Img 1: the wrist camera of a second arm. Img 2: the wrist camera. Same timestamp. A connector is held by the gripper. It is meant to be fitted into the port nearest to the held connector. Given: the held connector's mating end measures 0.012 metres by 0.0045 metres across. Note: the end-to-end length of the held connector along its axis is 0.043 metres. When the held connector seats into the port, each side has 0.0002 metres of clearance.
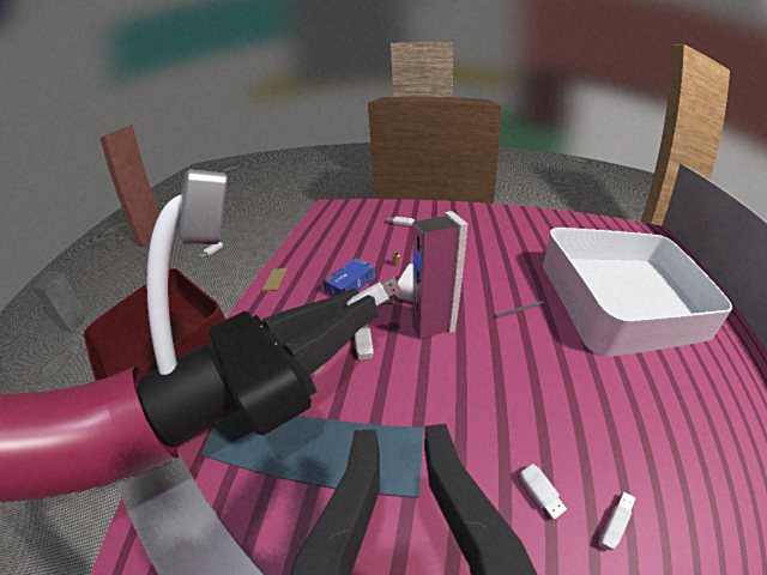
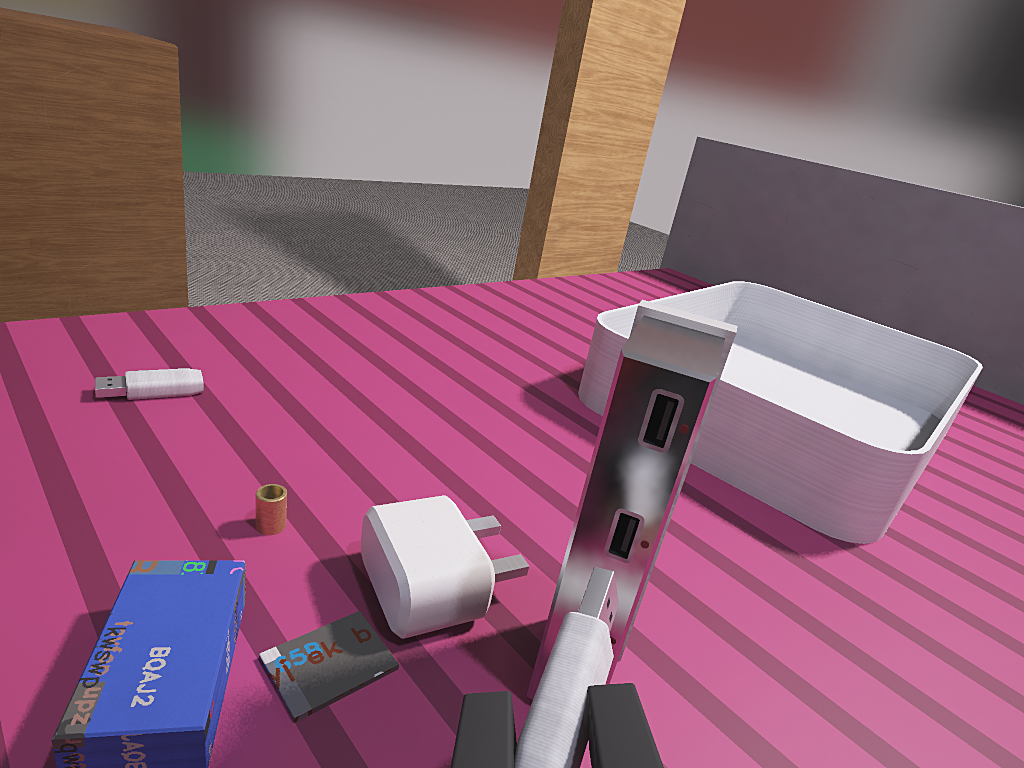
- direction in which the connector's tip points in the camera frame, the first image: [0.87, -0.49, 0.00]
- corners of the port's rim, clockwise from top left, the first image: [416, 269], [419, 272], [419, 285], [416, 281]
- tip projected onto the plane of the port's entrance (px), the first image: [418, 278]

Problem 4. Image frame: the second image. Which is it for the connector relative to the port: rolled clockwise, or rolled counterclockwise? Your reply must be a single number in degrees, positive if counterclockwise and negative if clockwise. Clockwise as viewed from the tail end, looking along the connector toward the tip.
15

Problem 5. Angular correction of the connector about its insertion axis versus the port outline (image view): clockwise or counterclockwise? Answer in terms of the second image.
clockwise
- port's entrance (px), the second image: [623, 536]

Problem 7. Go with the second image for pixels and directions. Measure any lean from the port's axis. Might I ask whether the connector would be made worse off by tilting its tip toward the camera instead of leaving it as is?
Yes

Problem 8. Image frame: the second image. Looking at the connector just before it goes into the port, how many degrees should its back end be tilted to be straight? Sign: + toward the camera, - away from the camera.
+20°
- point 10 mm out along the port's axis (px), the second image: [615, 560]
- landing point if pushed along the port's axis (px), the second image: [623, 538]

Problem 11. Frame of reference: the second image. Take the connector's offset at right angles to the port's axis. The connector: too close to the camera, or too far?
Too far

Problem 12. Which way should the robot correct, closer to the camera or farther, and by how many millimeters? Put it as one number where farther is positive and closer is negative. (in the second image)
-0.7 mm
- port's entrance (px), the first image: [418, 277]
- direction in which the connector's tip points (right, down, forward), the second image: [0.39, -0.63, 0.68]
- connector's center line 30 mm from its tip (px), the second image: [560, 721]
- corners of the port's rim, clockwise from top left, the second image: [620, 512], [640, 519], [627, 559], [608, 552]
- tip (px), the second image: [606, 584]
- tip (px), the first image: [397, 283]
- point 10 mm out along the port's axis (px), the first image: [406, 280]
